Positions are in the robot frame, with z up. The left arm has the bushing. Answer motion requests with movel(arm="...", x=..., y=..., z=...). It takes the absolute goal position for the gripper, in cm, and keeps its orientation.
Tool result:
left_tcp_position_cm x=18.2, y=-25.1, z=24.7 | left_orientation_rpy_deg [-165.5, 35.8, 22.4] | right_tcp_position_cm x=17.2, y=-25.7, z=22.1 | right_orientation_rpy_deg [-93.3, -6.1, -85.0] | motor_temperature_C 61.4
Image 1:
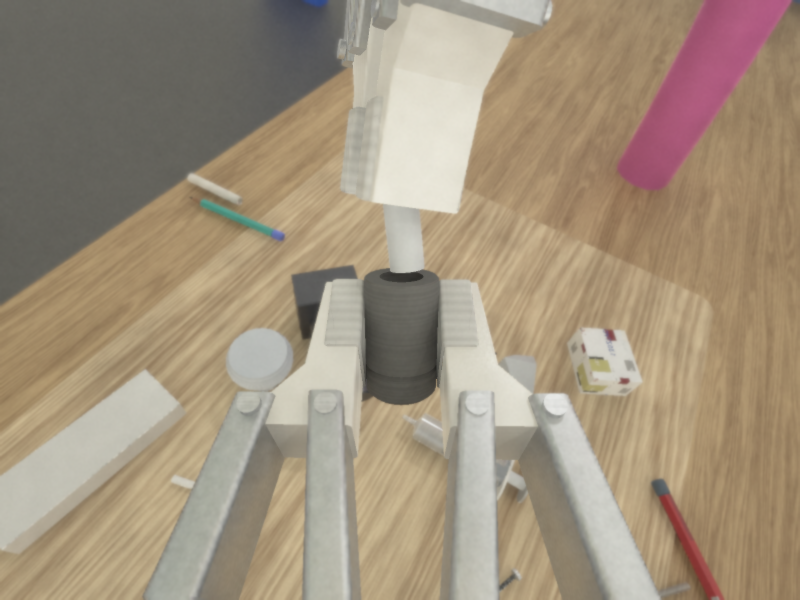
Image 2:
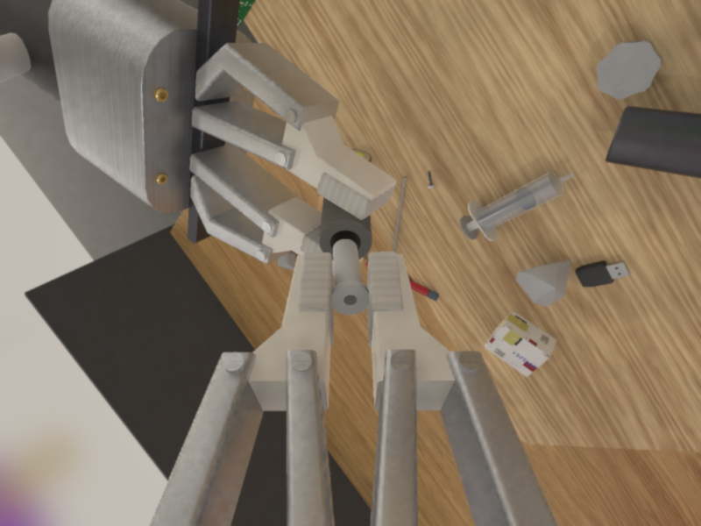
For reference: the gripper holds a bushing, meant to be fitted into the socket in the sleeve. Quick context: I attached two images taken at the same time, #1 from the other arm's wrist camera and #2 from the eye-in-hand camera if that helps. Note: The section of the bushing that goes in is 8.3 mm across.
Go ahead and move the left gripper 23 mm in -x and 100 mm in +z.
movel(arm="left", x=15.9, y=-25.1, z=34.7)
